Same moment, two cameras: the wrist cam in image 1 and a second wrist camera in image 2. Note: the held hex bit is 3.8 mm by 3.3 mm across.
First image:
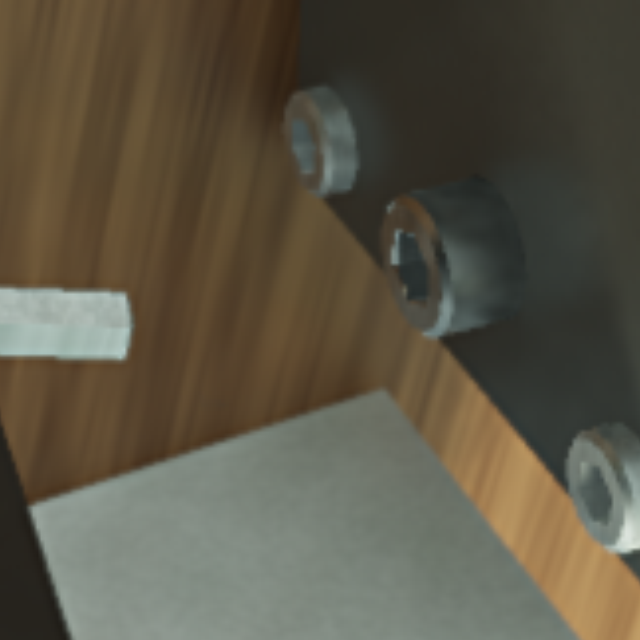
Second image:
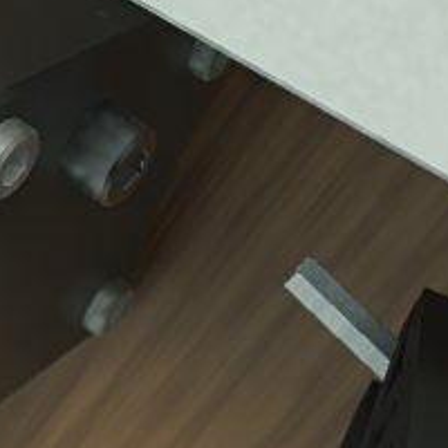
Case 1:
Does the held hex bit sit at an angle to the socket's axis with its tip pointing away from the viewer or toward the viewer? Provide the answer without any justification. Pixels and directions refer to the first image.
Away
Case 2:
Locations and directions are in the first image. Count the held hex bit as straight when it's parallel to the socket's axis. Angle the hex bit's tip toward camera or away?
toward
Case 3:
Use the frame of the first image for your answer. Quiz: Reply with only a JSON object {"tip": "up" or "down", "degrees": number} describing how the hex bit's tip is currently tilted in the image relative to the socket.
{"tip": "down", "degrees": 15.2}
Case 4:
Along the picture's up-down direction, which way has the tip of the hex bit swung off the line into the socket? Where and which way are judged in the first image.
Downward
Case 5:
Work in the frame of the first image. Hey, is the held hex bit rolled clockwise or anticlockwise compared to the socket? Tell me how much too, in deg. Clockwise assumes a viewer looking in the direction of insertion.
0.1° anticlockwise
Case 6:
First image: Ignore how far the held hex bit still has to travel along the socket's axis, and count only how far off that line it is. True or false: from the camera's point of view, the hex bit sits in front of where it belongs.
False
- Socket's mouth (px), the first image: (410, 268)
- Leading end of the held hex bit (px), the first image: (120, 325)
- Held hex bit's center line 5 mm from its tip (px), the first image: (28, 321)
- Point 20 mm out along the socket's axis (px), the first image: (46, 362)
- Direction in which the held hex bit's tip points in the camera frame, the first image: [0.95, 0.02, 0.32]
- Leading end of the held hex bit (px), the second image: (296, 268)
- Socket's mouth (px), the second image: (132, 170)
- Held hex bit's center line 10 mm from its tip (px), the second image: (382, 352)
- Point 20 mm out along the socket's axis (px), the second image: (334, 305)
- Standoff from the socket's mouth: 15.5 mm
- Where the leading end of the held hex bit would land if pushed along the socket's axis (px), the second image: (140, 165)
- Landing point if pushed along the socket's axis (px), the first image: (398, 253)
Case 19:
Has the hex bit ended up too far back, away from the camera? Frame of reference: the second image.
Yes
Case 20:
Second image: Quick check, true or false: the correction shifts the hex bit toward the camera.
True
